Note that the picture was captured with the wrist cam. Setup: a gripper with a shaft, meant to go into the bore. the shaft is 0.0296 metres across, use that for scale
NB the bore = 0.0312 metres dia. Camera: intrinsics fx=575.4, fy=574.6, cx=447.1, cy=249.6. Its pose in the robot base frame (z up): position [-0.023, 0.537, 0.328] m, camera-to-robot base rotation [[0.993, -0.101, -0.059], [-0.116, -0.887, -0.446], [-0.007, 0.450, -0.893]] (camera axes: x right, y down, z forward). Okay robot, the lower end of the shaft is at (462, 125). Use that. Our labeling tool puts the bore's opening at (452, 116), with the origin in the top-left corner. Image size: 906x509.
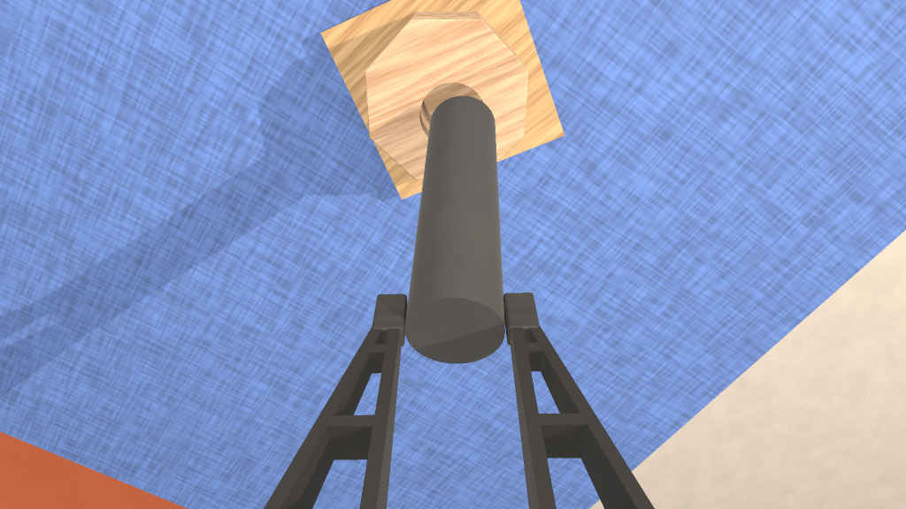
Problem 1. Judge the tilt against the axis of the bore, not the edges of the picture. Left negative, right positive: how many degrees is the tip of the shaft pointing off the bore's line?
1.8°
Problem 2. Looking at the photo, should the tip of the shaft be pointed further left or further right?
It should be pointed further left.
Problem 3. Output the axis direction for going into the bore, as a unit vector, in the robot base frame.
[0.00, 0.00, -1.00]
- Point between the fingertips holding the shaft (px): (455, 301)
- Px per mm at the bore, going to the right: 2.1
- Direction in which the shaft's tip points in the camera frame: [0.04, -0.66, 0.75]
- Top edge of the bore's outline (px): (452, 82)
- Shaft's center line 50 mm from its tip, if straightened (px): (464, 159)
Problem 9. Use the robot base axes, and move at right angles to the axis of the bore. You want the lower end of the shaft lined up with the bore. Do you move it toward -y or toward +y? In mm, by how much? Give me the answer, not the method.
+y, 2.2 mm
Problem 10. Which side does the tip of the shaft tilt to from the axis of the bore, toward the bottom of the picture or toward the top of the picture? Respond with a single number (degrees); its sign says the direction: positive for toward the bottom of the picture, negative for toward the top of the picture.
-14.6
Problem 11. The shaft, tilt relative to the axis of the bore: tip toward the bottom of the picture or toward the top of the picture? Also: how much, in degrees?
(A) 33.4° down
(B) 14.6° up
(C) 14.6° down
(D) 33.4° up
B
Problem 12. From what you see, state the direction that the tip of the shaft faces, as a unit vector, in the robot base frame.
[0.06, 0.25, -0.97]
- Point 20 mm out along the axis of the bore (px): (452, 127)
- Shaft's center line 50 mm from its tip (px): (460, 189)
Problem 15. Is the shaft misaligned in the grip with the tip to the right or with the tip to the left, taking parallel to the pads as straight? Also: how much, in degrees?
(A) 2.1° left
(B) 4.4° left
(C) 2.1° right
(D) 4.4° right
C
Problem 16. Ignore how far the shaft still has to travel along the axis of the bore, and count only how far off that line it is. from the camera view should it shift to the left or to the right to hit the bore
to the left
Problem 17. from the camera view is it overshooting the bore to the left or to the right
to the right
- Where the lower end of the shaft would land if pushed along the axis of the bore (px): (462, 119)
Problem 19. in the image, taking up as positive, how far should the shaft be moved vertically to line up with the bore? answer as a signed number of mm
+1.7 mm
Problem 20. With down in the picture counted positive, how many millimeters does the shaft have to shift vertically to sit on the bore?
-1.7 mm
